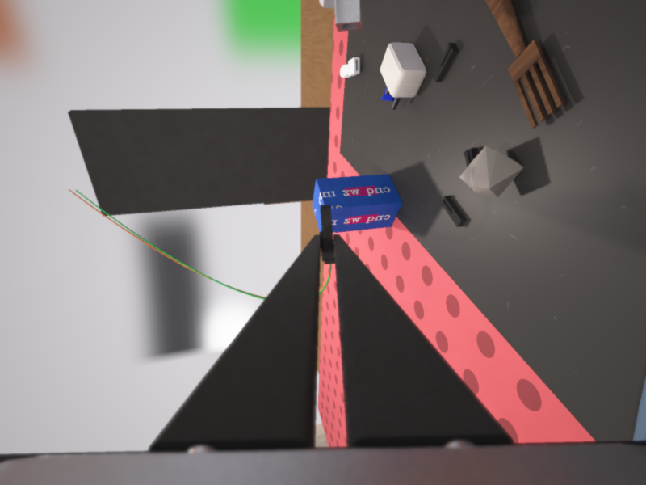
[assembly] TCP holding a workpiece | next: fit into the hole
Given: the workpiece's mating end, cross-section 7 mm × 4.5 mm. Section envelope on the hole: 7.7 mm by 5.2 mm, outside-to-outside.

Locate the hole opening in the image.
(349, 26)

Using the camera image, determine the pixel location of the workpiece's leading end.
(325, 206)

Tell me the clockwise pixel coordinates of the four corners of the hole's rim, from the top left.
(341, 24), (355, 23), (356, 28), (342, 29)

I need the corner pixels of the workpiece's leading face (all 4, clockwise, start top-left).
(320, 205), (330, 204), (330, 207), (319, 208)

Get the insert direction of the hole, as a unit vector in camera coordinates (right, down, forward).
[-0.05, -0.94, -0.33]

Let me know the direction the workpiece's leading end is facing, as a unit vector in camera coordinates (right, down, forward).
[-0.09, -0.94, -0.32]

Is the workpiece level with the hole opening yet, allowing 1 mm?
No

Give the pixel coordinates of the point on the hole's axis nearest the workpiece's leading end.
(353, 206)

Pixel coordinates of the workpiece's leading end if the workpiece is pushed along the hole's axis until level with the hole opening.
(315, 30)

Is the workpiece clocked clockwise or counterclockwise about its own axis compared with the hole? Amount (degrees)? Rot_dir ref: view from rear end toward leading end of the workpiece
Can't tell exactly from this view: probably between 30° clockwise and 0°. A closer look or another angle would help.

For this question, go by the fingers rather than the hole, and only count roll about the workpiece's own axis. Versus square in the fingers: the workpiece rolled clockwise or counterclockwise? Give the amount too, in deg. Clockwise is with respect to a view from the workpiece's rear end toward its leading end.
Unclear from this view: probably between 25° clockwise and 5° counterclockwise. A closer look or another angle would help.

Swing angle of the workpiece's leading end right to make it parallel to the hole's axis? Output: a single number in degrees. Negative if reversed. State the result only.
+2

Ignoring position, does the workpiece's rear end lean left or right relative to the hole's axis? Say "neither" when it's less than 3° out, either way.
neither

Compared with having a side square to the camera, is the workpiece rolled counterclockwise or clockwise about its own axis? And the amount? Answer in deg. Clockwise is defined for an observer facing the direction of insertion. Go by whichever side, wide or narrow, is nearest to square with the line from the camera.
Can't tell exactly from this view: somewhere between 13° clockwise and 17° counterclockwise. I'd look again from closer, or from another side.

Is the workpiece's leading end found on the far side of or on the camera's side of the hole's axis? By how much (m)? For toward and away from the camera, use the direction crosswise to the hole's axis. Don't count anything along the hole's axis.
0.0024 m to the far side

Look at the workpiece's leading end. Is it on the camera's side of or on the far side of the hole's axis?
Far side

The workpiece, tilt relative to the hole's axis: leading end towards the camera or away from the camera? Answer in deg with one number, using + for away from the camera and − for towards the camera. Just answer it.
0
